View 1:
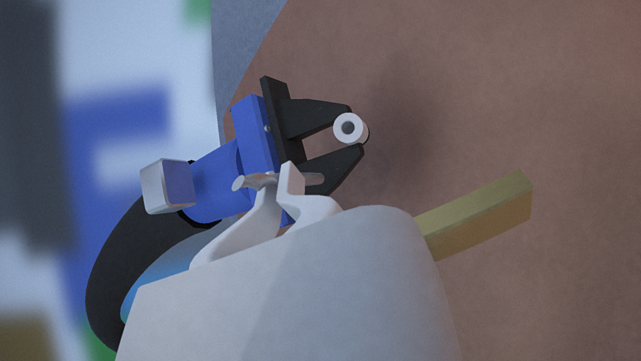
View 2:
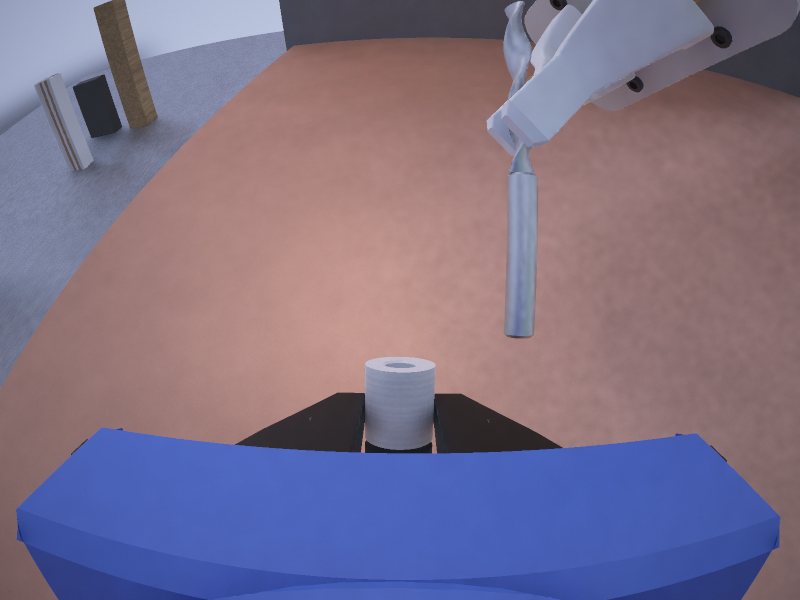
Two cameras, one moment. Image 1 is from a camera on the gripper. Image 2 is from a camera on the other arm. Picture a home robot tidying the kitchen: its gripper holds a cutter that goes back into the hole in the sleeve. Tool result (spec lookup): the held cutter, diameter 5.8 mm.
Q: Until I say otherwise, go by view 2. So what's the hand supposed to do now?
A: Shift the cutter 24 mm to the left and 16 mm away from the viewer. Then guide it straight in.
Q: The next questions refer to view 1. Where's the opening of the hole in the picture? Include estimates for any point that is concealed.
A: (347,127)
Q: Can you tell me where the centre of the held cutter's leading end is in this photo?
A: (319,178)
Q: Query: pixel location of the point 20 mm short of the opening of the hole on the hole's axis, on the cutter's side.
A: (337,120)
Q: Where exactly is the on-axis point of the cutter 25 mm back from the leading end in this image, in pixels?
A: (299,179)
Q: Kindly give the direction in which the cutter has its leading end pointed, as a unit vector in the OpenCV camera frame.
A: [0.32, -0.02, 0.95]
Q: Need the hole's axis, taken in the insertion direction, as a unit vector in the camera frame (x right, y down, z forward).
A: [0.32, -0.02, 0.95]
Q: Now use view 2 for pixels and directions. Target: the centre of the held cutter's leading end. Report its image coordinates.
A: (518,336)
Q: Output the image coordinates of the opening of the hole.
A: (400,364)
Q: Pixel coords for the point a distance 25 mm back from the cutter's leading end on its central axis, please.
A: (522,202)
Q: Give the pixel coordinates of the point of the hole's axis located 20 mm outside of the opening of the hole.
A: (402,276)
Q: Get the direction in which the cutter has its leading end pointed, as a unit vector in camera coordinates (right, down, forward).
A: [-0.02, 1.00, 0.08]
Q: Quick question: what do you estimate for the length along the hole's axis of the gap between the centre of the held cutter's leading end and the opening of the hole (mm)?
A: 10
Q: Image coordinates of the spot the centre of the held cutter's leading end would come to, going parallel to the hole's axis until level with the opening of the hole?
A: (515,387)
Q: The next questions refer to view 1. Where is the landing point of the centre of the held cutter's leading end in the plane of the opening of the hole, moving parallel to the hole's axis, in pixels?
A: (325,178)
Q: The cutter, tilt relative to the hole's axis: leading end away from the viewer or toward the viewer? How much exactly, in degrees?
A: 0°
